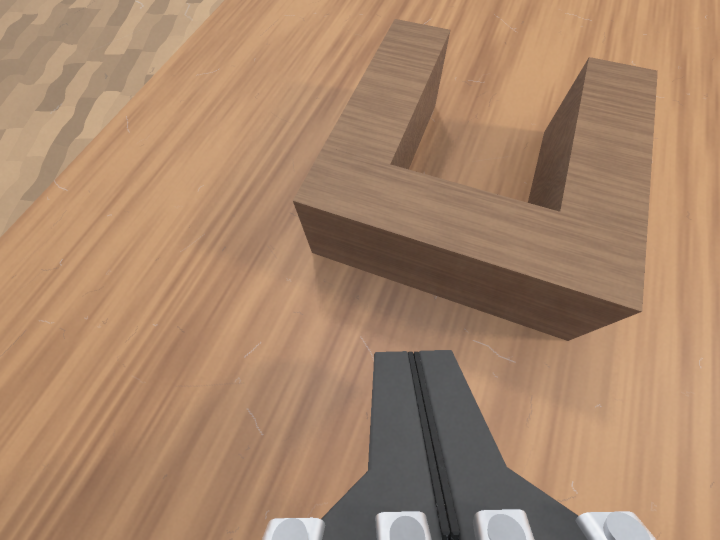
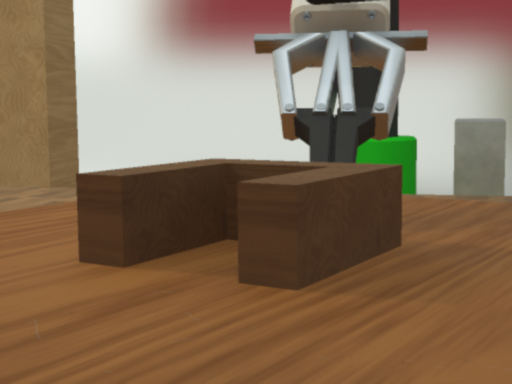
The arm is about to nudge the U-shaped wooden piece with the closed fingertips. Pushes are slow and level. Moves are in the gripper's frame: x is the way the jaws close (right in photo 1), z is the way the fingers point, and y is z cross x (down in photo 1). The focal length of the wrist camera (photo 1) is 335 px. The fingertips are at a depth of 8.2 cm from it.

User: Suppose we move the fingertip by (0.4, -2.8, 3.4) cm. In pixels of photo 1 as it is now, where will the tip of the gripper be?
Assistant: (414, 217)

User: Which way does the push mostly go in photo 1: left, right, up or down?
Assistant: up

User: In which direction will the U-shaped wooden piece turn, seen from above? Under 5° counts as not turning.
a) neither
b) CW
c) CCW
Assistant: b
